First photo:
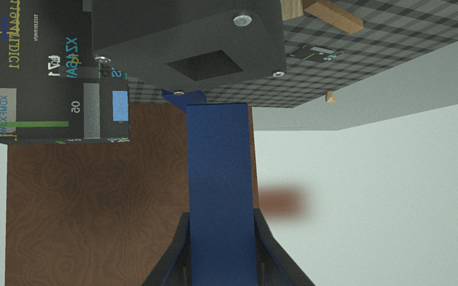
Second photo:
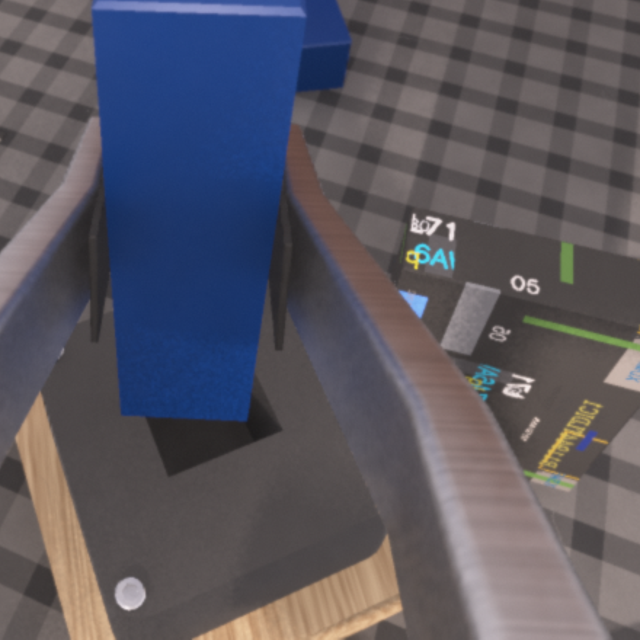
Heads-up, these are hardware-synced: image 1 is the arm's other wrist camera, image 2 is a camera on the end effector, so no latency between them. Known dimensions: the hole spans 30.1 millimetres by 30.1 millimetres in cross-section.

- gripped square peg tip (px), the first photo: (217, 109)
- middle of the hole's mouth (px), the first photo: (206, 67)
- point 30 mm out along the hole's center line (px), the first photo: (210, 125)
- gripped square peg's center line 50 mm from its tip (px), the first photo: (221, 210)
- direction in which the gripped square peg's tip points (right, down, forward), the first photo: [-0.05, -1.00, 0.08]
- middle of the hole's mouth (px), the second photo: (202, 397)
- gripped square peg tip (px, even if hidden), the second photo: (185, 361)
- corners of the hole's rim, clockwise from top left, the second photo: (125, 366), (232, 326), (283, 430), (168, 477)
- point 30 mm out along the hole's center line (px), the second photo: (204, 339)
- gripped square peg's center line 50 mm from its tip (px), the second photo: (190, 234)
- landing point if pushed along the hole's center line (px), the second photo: (186, 403)
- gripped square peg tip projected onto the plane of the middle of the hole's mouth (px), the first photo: (214, 65)
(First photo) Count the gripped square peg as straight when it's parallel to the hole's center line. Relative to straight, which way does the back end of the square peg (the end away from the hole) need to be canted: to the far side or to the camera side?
Camera side
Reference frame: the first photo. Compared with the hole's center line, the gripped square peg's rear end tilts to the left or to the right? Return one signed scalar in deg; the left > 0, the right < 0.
+1
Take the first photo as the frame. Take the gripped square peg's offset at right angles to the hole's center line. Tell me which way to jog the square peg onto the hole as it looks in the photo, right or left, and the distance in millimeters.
Left, 4 millimeters
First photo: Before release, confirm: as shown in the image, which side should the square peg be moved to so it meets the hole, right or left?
Left
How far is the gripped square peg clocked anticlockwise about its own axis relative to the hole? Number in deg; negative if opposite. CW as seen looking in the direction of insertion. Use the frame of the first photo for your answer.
-24
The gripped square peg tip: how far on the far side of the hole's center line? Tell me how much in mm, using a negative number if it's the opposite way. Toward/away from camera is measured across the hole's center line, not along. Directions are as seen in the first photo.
-2
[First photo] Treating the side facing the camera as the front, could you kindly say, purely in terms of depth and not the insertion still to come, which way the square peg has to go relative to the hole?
Toward the back
